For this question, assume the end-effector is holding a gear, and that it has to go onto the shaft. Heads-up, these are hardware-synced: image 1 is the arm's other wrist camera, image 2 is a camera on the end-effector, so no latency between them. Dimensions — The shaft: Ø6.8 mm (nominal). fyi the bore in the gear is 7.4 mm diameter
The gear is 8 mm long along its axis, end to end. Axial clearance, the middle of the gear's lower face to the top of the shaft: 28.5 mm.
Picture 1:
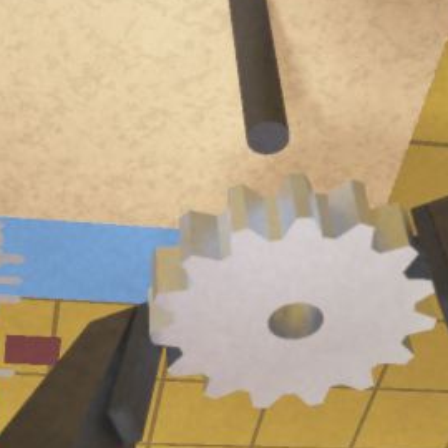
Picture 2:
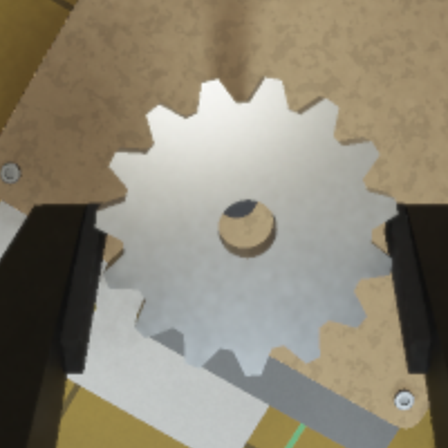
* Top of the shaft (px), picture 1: (268, 138)
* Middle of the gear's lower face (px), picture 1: (289, 276)
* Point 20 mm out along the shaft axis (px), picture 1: (281, 230)
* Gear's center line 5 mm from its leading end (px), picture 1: (293, 304)
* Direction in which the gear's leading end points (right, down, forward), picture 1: [-0.11, -0.69, 0.72]
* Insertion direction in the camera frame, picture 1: [-0.11, -0.69, 0.72]
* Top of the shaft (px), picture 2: (236, 196)
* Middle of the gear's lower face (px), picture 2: (244, 220)
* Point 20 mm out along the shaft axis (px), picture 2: (242, 213)
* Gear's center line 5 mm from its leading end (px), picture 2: (246, 225)
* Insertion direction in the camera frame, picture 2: [-0.05, -0.09, 1.00]
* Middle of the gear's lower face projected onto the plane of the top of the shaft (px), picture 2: (236, 194)
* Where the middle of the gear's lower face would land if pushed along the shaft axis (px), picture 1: (268, 139)
